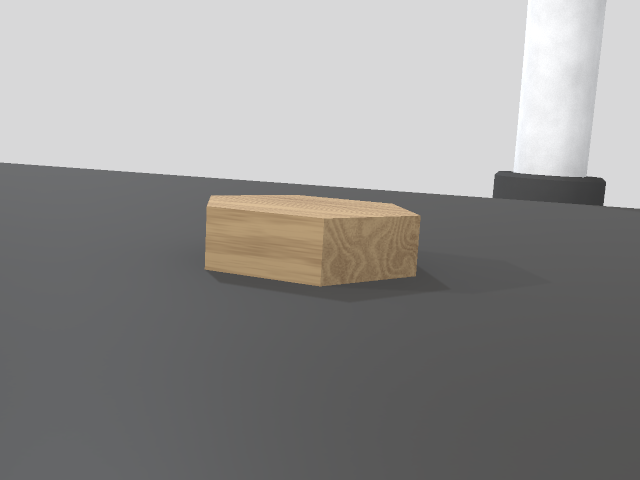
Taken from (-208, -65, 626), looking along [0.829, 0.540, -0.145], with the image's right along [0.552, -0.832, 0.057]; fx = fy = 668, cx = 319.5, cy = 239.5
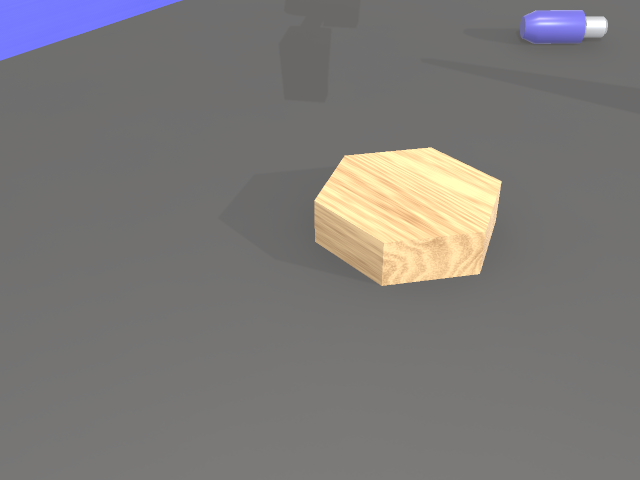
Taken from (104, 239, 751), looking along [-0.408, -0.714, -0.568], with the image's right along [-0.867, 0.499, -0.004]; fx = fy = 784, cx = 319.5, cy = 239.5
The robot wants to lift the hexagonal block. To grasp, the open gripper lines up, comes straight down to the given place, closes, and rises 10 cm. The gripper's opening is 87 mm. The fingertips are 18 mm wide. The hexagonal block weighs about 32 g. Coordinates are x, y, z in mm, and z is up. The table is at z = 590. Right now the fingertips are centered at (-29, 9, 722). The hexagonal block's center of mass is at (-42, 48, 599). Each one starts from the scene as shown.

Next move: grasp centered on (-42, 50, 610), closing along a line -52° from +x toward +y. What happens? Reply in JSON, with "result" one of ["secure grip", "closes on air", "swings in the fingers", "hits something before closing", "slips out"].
{"result": "closes on air"}

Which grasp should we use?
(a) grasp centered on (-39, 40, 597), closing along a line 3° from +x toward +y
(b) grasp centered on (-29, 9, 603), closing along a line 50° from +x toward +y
(a)

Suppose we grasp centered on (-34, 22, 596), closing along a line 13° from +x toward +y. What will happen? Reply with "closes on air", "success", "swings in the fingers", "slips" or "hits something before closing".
slips

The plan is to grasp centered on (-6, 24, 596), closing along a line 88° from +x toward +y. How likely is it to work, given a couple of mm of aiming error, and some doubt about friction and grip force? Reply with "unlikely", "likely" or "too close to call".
unlikely

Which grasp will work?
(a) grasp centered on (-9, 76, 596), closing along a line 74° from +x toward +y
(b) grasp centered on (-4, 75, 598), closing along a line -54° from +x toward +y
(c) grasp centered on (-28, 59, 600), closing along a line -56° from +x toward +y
(c)

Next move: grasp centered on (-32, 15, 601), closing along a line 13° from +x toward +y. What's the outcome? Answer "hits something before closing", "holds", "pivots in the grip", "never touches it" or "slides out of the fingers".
slides out of the fingers
